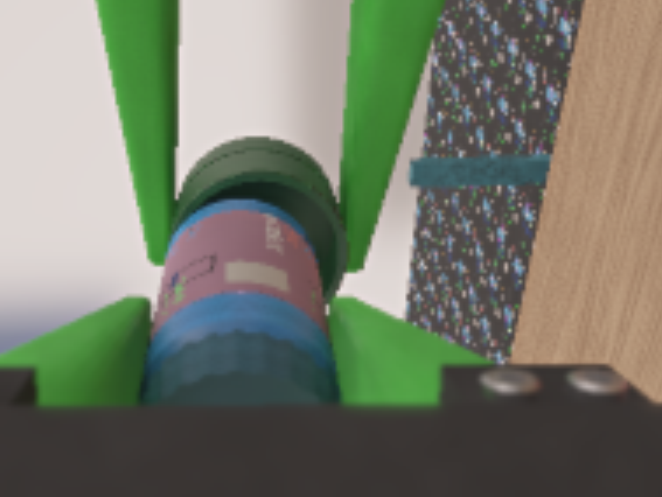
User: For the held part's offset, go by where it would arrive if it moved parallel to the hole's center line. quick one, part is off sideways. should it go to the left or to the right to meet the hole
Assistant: to the right

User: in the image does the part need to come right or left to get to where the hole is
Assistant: right
